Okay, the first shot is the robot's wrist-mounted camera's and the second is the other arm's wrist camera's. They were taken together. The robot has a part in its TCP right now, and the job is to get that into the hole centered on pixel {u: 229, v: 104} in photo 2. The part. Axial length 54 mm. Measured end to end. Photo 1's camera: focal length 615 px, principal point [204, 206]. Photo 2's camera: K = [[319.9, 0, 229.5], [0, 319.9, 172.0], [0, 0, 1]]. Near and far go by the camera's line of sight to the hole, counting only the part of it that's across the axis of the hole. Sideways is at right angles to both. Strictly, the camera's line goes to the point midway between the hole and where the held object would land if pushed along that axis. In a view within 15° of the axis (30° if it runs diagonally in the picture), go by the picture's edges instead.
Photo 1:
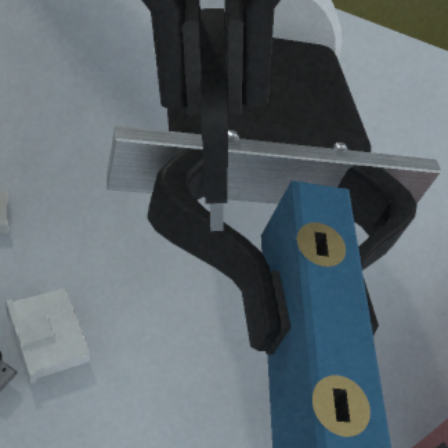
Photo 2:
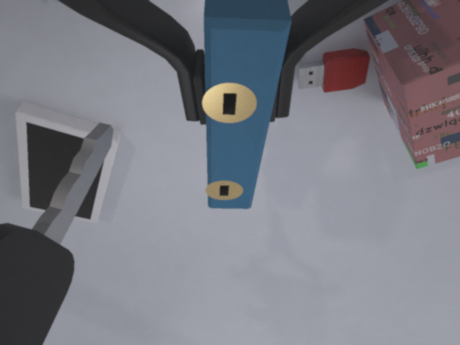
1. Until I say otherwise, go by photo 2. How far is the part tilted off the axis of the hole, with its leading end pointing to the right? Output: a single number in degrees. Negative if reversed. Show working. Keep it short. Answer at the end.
Leading end at [106, 126]
30 mm back along its center line: [35, 257]
If it were straight, that would be at [69, 258]
The difference has a component of 42.2 px to the left
At about 6.21 px/mm, that's 42.2 / 6.21 = 6.8 mm
Its back end leans asin(6.8 / 30) = 13° that way, so its leading end points to the right
Final answer: 13
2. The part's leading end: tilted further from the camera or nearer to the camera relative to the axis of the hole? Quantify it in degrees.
nearer, 9°
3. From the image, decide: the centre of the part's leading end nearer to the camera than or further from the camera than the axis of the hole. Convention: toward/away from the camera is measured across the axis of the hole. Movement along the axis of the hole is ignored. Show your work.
Photo 2: leading end at [106, 126], hole at [229, 104]
Photo 1: leading end at [216, 224], hole at [321, 244]
Let g be the gap along the axis, d the offset away from photo 2's camera, and s the offset to the right in photo 2
s ≈ -26.2 mm
In photo 2 it looks 4.6 mm out along the axis: 0.7 g + 0.7 d + 0.18 s = 4.6
In photo 1 it looks -9.7 mm out along the axis: 0.65 g - 0.7 d + 0.29 s = -9.7
Solving: g = 5.3 mm, d = 8.0 mm
Final answer: further
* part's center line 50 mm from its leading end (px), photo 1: [213, 67]
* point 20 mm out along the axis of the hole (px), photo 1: [356, 194]
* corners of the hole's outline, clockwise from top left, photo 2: [223, 92], [237, 93], [235, 114], [222, 114]
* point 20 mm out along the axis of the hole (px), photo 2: [229, 177]
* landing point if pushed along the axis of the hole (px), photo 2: [111, 108]
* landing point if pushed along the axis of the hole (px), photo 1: [211, 237]
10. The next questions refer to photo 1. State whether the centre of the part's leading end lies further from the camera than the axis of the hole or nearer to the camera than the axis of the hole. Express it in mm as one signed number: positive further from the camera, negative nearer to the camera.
-14.8
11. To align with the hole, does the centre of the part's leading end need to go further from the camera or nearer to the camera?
further
